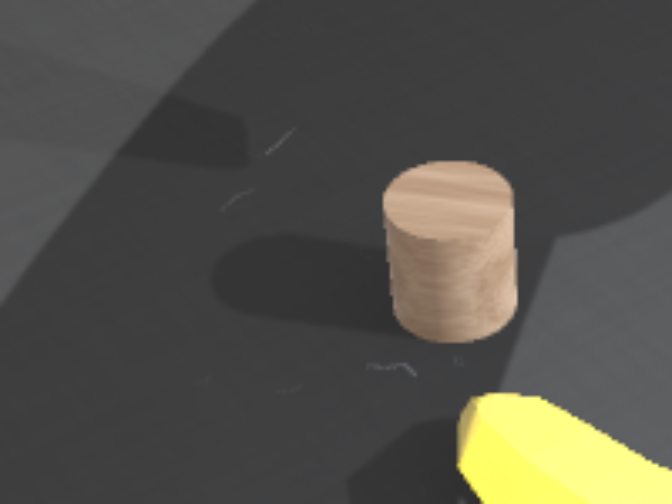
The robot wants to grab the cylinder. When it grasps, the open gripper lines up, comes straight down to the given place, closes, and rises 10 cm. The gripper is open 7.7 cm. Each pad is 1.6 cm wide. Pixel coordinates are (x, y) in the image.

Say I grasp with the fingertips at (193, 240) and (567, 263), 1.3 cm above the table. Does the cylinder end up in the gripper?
Yes.
